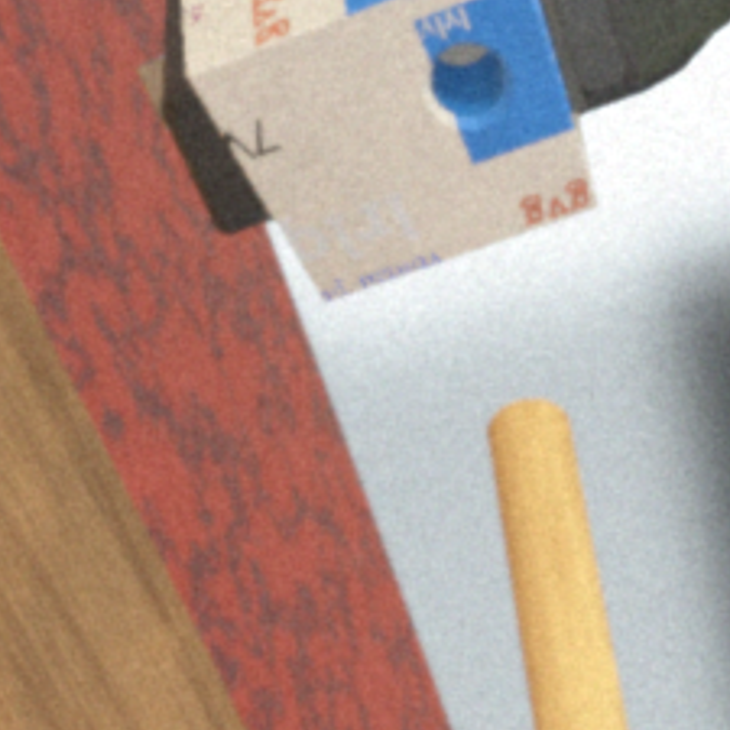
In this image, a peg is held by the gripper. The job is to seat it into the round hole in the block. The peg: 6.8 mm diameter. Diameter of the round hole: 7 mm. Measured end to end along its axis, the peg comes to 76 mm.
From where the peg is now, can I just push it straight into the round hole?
Yes. It's lined up and straight, so guide it straight in.
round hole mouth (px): (468, 86)
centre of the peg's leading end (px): (528, 430)
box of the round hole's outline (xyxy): [430, 49, 506, 122]
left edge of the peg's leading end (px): (487, 437)
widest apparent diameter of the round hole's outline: 76 px
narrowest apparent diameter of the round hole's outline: 73 px
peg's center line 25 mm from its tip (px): (574, 693)
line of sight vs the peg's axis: 47 degrees
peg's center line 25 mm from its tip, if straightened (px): (574, 693)
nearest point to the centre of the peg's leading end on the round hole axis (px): (528, 429)
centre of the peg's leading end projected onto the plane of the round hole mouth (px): (468, 87)
